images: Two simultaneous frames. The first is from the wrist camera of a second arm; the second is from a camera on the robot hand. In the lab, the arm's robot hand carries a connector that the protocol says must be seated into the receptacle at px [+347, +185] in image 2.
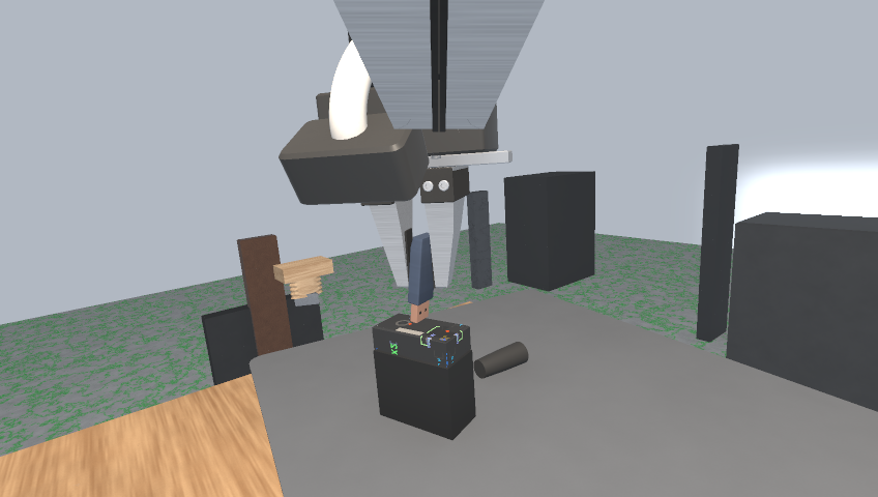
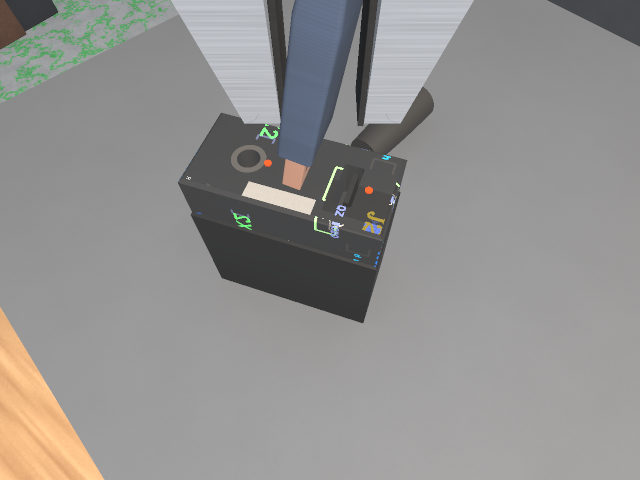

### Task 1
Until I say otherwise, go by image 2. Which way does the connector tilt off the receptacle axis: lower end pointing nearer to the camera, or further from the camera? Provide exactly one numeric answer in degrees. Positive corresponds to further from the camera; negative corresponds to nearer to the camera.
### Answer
3.5
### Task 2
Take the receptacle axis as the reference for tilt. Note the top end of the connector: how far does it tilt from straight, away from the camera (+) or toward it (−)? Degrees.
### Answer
-3.5°
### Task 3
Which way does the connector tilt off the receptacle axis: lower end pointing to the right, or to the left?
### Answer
left
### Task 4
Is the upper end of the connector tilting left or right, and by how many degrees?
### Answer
Right, 9.0 degrees
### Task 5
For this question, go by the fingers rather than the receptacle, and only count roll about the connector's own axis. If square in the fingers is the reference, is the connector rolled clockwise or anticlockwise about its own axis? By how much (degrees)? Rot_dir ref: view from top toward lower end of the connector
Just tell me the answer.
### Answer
clockwise, 18.7°
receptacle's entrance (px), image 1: (439,330)
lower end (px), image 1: (419,318)
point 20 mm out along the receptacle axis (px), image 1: (437,297)
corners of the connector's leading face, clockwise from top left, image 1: (410,321), (422,314), (428,316), (416,323)
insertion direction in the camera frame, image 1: [0.07, 0.98, 0.21]
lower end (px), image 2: (299,168)
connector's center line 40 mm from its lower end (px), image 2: (327,21)
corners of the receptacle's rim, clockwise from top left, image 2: (345,163), (364,168), (350,208), (330,202)
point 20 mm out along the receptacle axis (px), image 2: (352,128)
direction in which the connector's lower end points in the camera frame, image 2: [-0.16, 0.43, 0.89]
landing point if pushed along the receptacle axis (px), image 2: (300,183)
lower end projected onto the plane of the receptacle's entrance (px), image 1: (420,329)
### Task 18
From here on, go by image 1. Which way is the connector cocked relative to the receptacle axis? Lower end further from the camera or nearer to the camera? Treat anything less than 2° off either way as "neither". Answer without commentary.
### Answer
further
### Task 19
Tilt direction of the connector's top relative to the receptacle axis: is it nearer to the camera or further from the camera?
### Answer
nearer
